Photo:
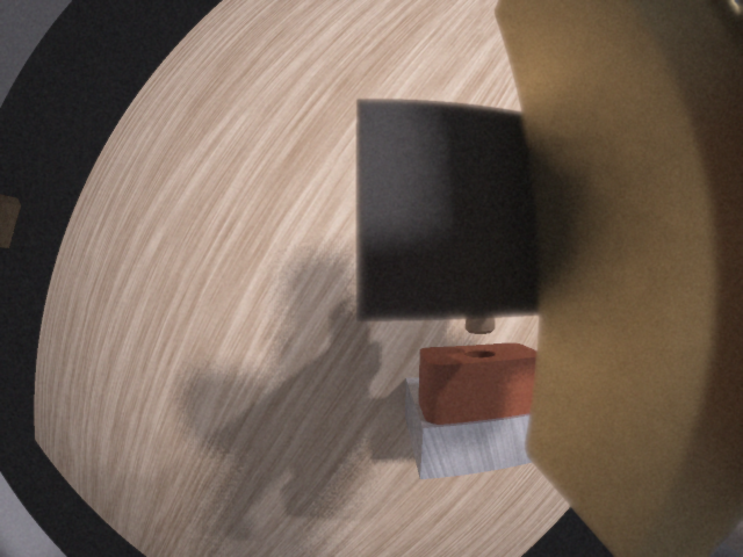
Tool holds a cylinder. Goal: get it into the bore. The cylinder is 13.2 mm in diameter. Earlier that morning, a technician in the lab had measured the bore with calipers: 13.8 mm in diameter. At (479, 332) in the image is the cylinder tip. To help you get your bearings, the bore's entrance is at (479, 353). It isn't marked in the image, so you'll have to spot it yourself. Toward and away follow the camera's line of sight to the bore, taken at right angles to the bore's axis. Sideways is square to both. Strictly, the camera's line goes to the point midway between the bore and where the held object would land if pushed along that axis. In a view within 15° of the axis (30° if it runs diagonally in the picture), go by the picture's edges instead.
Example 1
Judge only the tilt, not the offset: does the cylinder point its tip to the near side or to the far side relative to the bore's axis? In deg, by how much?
Far side, 0.1°

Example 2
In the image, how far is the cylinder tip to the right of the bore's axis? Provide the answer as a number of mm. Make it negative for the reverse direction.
0
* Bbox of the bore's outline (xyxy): [464, 350, 495, 357]
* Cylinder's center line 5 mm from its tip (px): (480, 320)
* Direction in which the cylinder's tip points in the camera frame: [0.01, 1.00, 0.00]
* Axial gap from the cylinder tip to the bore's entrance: 10 mm
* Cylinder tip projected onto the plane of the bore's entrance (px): (479, 353)
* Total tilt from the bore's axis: 0.1°
